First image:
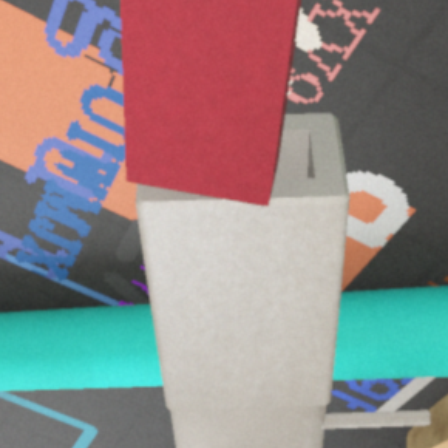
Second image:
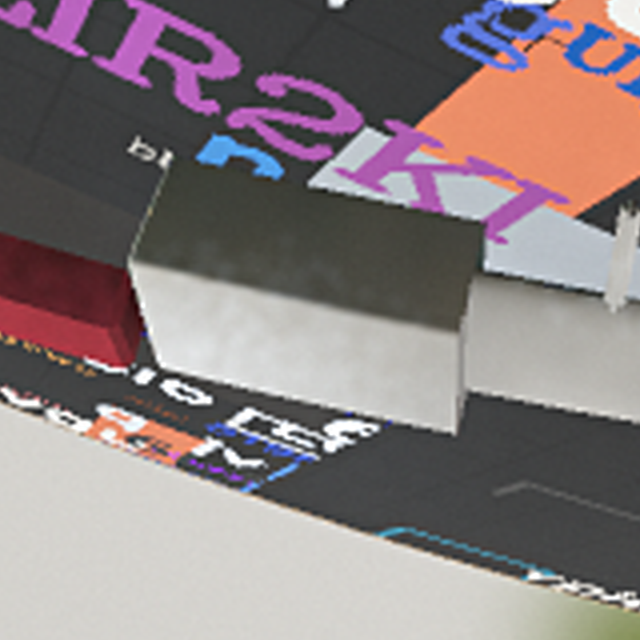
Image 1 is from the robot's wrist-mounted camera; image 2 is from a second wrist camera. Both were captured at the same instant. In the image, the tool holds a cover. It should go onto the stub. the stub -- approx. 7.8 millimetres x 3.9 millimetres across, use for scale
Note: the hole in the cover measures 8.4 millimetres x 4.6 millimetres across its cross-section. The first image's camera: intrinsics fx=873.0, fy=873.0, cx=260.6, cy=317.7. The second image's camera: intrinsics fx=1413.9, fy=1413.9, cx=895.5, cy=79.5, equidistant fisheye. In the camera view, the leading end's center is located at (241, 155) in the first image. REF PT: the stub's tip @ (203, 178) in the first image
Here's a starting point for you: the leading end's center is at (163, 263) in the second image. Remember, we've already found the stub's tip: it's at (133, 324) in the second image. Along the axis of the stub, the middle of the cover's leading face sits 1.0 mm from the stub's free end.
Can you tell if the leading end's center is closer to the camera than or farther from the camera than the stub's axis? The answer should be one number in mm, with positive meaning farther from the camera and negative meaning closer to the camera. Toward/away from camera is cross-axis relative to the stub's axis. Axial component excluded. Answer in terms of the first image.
3.6

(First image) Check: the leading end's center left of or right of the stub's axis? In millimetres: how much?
2.0 mm right

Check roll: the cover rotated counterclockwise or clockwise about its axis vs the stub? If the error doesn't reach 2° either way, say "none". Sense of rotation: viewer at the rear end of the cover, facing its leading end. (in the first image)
clockwise

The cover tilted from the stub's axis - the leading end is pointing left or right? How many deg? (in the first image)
6° left

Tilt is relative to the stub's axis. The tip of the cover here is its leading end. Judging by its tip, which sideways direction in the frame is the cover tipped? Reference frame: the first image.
Left

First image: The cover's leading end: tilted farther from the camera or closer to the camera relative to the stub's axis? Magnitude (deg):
1° farther

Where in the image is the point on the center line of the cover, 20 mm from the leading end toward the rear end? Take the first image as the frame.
(247, 363)

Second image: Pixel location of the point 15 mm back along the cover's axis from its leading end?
(392, 315)

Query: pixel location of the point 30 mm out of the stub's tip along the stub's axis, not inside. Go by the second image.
(597, 439)

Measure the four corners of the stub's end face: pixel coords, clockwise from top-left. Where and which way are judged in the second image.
(132, 284), (146, 322), (134, 361), (120, 325)

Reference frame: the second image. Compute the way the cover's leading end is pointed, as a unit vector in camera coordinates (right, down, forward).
[-0.97, -0.19, -0.17]

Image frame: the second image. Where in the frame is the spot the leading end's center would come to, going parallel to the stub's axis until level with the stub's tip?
(147, 259)

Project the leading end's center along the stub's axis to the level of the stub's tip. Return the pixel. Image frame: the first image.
(242, 141)
